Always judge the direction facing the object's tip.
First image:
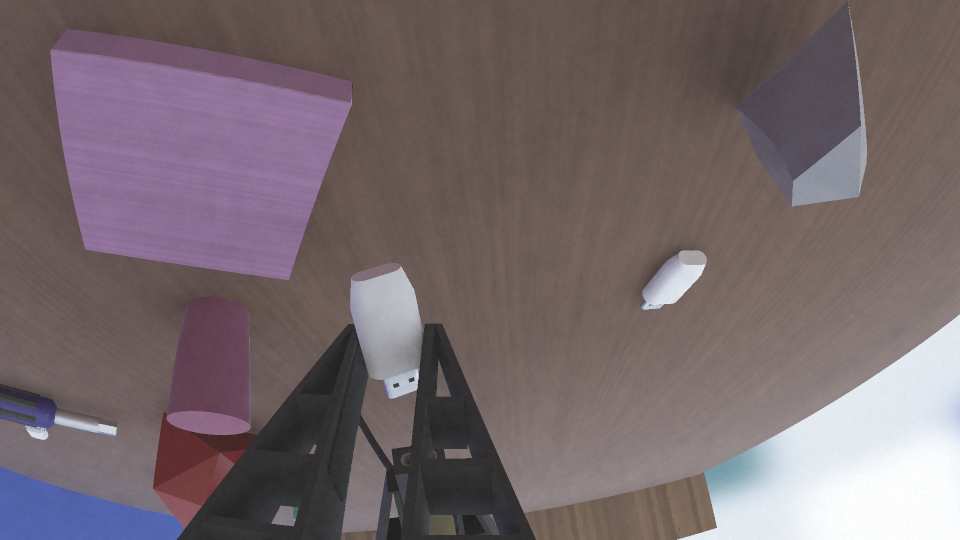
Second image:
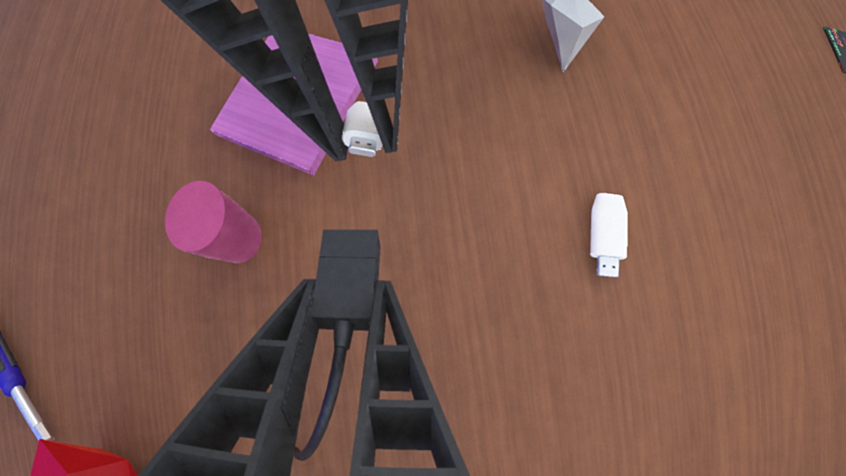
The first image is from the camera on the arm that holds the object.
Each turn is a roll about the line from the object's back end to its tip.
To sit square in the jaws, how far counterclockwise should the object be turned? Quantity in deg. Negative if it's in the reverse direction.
26
